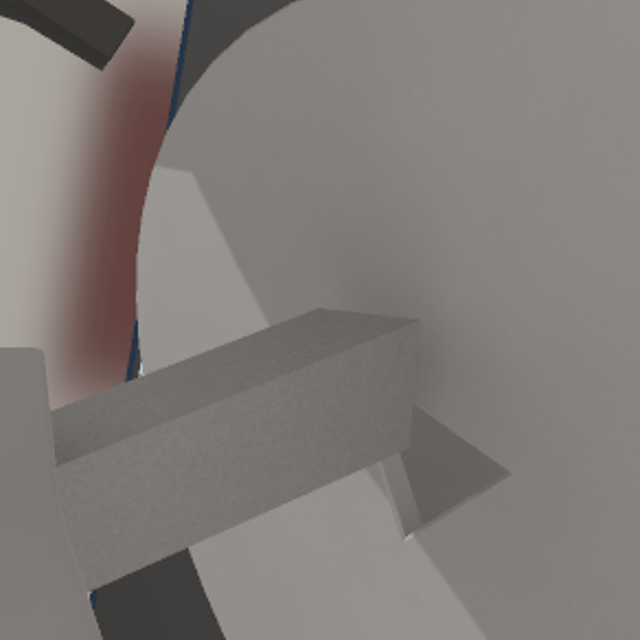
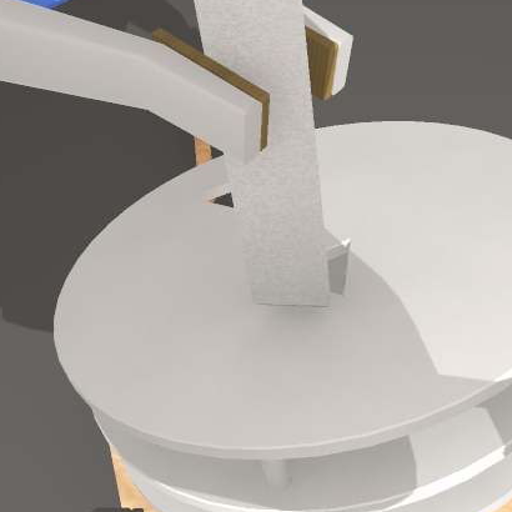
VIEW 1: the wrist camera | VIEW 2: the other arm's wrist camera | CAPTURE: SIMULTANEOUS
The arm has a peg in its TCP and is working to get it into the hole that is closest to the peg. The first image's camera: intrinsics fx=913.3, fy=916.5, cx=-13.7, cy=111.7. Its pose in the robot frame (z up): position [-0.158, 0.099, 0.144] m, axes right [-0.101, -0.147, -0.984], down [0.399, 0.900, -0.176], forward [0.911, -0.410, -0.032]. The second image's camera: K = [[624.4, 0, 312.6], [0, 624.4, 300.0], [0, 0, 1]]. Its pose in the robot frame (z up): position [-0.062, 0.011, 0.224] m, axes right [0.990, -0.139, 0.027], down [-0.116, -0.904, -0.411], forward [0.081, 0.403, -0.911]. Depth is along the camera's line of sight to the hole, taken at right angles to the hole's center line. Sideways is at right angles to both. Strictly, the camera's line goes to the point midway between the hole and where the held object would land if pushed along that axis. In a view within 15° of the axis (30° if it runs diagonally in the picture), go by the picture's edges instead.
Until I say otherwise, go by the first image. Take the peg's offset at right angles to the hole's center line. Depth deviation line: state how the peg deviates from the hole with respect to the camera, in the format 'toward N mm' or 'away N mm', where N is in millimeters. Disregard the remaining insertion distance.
toward 8.3 mm

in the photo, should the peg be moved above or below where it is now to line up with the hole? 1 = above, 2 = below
2

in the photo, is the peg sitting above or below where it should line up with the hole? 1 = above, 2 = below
1

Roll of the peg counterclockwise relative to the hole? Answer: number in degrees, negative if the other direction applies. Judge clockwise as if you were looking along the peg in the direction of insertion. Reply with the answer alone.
+27.6

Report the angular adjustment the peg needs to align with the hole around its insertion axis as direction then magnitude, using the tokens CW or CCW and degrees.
CW 27.6

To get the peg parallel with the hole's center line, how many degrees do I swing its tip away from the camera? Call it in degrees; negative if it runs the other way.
+5.8

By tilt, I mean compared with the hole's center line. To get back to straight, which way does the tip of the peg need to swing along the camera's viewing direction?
Away from the camera

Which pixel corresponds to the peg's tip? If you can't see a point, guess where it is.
(387, 354)

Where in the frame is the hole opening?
(413, 454)

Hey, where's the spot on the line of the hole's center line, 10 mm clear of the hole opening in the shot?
(350, 485)

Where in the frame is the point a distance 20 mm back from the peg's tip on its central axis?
(243, 414)

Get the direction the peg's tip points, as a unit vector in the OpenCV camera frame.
[0.93, -0.26, 0.27]

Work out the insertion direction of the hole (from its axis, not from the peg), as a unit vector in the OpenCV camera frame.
[0.91, -0.22, 0.36]

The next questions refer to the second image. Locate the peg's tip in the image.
(296, 294)

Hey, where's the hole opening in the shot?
(320, 267)

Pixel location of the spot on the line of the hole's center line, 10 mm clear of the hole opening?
(312, 235)

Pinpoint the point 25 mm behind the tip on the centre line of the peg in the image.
(283, 201)

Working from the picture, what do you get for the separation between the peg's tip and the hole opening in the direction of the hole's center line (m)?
0.0022

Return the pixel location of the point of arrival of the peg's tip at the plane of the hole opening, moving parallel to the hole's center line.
(298, 301)

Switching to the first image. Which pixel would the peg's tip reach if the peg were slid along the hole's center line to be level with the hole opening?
(401, 349)
